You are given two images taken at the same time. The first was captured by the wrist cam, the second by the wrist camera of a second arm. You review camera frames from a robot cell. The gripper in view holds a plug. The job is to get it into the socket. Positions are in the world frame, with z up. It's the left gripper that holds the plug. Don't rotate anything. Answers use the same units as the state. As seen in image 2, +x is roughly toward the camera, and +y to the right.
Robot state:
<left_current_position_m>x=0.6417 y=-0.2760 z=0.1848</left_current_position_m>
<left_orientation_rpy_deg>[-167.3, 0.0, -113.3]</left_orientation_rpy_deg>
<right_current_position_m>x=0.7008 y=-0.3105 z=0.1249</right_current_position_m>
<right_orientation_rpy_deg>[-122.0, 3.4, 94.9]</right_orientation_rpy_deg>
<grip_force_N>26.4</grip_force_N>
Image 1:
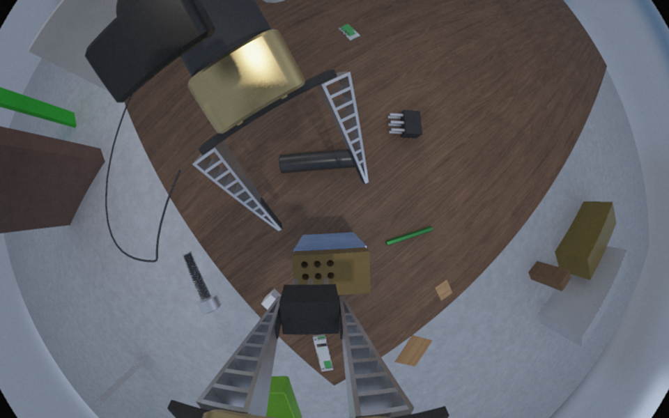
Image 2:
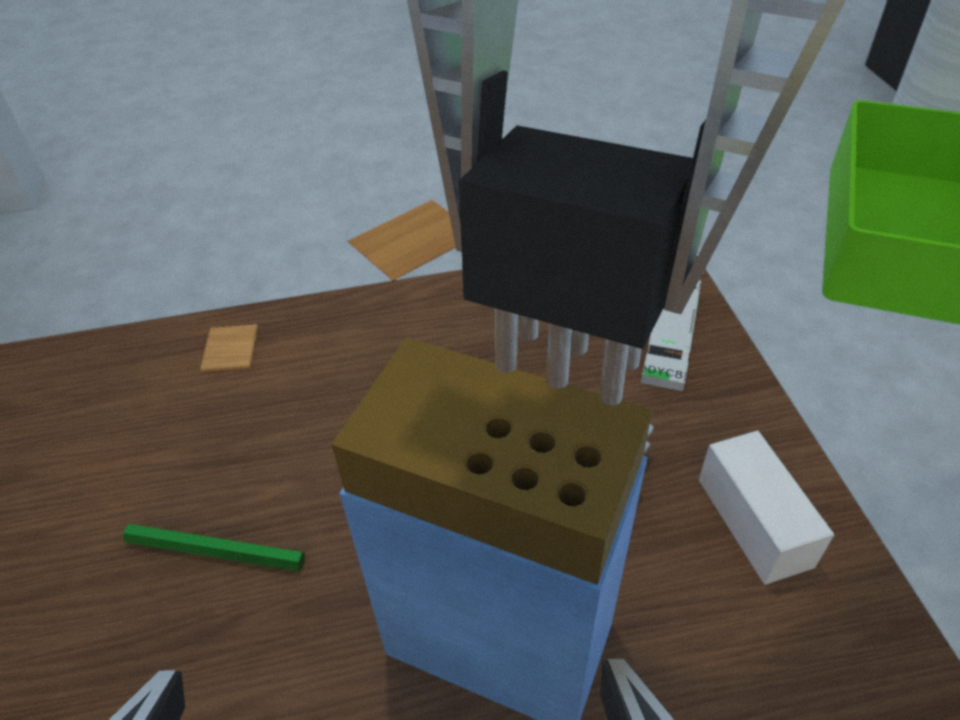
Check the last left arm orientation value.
[-167.3, 0.0, -113.3]
